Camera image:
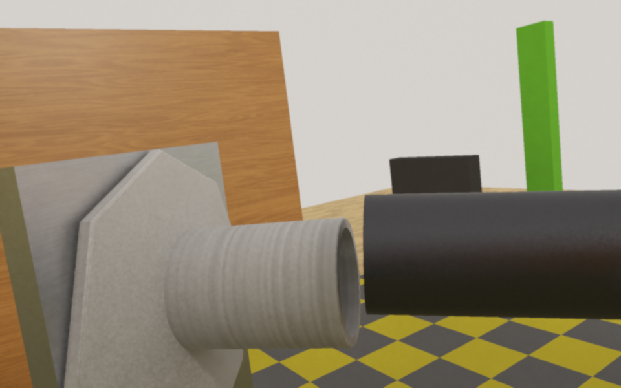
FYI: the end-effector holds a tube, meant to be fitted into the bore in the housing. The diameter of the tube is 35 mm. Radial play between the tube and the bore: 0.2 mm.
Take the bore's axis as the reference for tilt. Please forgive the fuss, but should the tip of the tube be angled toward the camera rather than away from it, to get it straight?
No
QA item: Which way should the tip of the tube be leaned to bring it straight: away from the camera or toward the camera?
The tip should be leaned 5° away from the camera.
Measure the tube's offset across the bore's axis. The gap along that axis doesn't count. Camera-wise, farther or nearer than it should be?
Nearer
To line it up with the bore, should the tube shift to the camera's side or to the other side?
the other side
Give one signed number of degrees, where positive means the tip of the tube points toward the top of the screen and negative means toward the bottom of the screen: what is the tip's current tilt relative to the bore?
3
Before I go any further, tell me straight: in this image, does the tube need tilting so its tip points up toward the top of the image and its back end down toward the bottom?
No
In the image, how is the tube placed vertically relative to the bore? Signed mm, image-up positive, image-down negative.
+8.2 mm
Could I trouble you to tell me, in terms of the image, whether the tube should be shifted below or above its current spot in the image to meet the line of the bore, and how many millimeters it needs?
Below, 8.2 mm
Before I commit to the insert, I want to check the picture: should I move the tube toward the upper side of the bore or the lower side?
Move it toward the lower side in the picture.
